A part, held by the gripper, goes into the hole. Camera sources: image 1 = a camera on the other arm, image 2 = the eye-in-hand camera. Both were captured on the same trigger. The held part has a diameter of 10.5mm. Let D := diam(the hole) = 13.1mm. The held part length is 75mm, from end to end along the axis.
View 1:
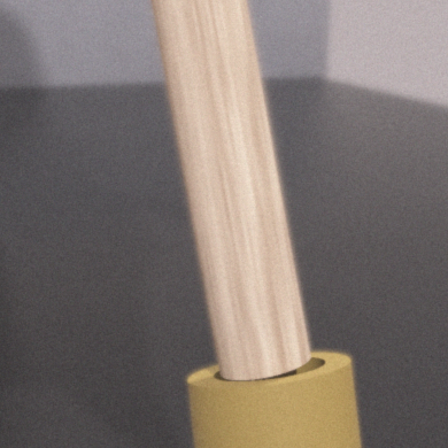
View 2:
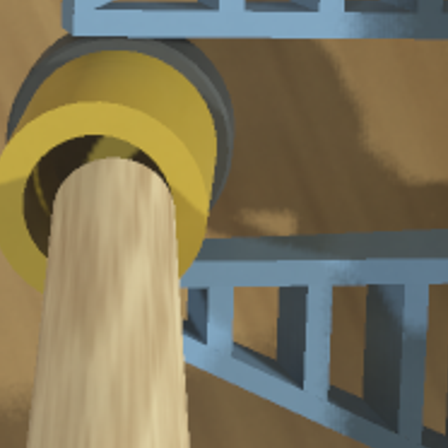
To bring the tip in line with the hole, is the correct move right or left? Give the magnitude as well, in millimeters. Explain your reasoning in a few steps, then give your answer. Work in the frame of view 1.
Tip at (265, 364), hole at (269, 368)
Gap along the axis ≈ 0.8 mm
Pushed straight in, it lands at (266, 371)
Its miss has a component of 3.6 px left
Scale that way ≈ 8.75 px/mm
Offset = 3.6 / 8.75 = 0.4 mm
Final answer: 0.4 mm right
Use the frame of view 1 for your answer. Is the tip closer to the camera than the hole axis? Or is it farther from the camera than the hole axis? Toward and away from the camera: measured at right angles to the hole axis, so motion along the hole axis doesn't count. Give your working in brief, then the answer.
View 1: tip at (265, 364), hole at (269, 368)
View 2: tip at (113, 215), hole at (97, 207)
Let g be the gap along the axis, d the offset away from view 1's camera, and s the offset to the right in view 1
s ≈ -0.4 mm
In view 1 it looks 0.5 mm out along the axis: 0.98 g + 0.18 d = 0.5
In view 2 it looks 1.5 mm across the axis (right is positive): -0.94 d - 0.35 s = 1.5
Solving: g = 0.8 mm, d = -1.4 mm
Final answer: closer
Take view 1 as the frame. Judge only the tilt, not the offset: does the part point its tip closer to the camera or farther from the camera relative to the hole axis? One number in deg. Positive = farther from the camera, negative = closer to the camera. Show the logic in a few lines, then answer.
Tip at (265, 364)
30 mm back along its center line: (217, 103)
If it were straight, that would be at (237, 103)
The difference has a component of 3.8 px closer to the camera
At about 1.39 px/mm, that's 3.8 / 1.39 = 2.7 mm
Its rear end leans asin(2.7 / 30) = 5° that way, so its tip points farther from the camera
Final answer: 5
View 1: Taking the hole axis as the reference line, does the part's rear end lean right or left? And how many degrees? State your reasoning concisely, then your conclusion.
Tip at (265, 364)
30 mm back along its center line: (217, 103)
If it were straight, that would be at (237, 103)
The difference has a component of 18.7 px left
At about 8.84 px/mm, that's 18.7 / 8.84 = 2.1 mm
Its rear end leans asin(2.1 / 30) = 4° that way, so its tip points right
Final answer: 4° left
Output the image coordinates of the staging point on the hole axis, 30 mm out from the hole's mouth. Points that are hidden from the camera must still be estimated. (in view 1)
(241, 111)
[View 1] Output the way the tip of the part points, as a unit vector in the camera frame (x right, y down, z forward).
[0.17, 0.98, 0.05]
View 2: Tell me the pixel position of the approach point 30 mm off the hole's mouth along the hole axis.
(47, 359)
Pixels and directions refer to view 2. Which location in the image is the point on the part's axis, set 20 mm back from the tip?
(111, 326)
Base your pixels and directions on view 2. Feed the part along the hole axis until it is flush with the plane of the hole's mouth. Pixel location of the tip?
(114, 211)
